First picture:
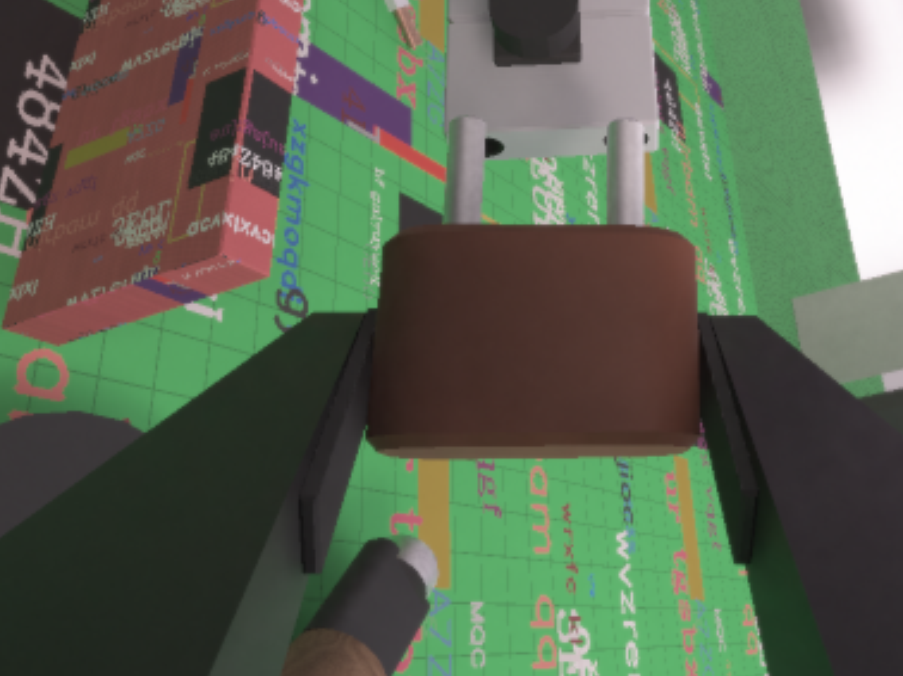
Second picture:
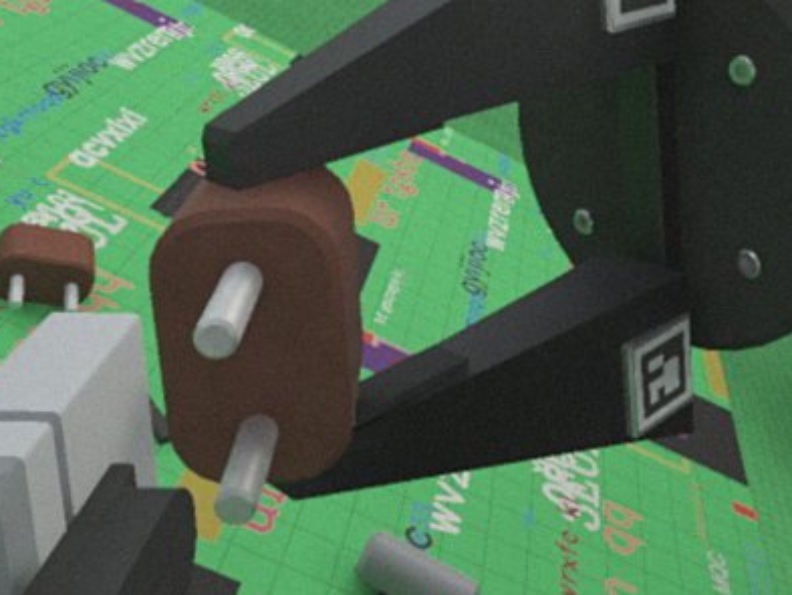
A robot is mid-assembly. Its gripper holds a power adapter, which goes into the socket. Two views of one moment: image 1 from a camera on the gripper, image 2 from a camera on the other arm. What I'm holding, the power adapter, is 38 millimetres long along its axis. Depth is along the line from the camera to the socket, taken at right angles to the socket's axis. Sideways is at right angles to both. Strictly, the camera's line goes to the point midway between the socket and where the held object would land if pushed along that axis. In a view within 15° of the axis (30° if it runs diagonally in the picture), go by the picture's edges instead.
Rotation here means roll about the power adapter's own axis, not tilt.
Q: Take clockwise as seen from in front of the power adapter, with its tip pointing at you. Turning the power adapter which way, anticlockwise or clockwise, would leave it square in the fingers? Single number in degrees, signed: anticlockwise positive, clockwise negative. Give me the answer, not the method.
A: 2.7
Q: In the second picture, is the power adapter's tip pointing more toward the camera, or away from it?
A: toward
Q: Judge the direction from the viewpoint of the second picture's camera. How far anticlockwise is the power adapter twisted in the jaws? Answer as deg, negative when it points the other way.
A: -2.7
